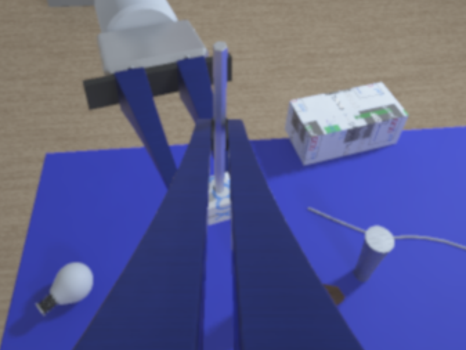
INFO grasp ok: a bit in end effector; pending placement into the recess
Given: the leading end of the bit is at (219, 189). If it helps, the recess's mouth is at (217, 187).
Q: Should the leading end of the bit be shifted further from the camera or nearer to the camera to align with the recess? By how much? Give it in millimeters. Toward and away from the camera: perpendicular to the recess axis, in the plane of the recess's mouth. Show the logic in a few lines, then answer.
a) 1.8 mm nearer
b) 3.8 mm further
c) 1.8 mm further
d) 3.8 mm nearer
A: Leading end at (219, 189), recess at (217, 187)
Gap along the axis ≈ 1.8 mm
Pushed straight in, it lands at (219, 191)
Its miss has a component of 3.9 px nearer to the camera
Scale that way ≈ 2.19 px/mm
Offset = 3.9 / 2.19 = 1.8 mm
Answer: c
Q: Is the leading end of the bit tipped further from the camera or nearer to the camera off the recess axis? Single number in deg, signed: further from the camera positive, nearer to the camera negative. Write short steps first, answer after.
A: If it were straight, the bit would be seen about 28° from end-on
It's seen about 27° from end-on
Its rear end leans 28 - 27 = 1° nearer to the camera, so its leading end points further from the camera
Answer: 1
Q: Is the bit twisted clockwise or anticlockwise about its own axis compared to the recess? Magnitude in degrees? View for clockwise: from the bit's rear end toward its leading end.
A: Hard to tell from this view: somewhere between 9° clockwise and 29° anticlockwise. I'd look again from closer, or from another side.
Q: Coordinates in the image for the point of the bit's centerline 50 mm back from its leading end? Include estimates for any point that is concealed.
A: (219, 118)
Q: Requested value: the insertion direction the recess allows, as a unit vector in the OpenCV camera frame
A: [-0.07, 0.65, 0.76]
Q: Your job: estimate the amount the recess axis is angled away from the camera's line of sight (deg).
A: 28°
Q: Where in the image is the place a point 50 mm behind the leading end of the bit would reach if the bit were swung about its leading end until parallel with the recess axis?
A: (229, 116)
